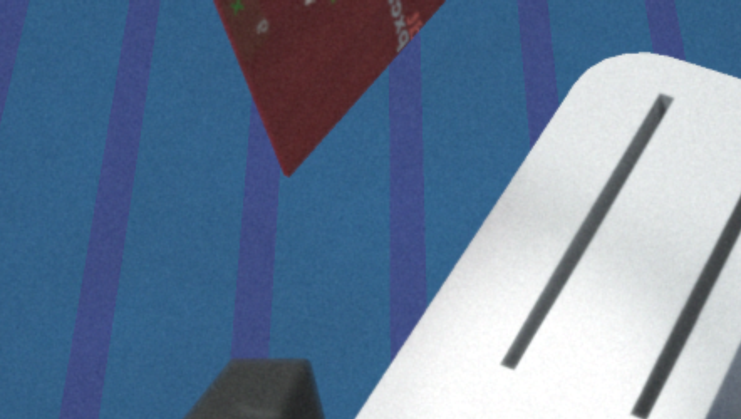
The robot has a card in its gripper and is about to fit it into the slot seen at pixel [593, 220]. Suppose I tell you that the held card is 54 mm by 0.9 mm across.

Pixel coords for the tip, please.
(386, 65)
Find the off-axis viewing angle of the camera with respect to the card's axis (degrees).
53.0
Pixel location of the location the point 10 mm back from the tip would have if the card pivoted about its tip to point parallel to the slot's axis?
(371, 14)
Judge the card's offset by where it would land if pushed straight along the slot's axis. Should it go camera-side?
Yes.
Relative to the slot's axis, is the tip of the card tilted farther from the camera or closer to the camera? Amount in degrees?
4.8 degrees closer
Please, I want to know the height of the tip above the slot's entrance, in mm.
3.6
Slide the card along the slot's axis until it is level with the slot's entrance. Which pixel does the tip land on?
(391, 82)
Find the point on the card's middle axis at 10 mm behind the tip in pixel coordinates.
(371, 10)
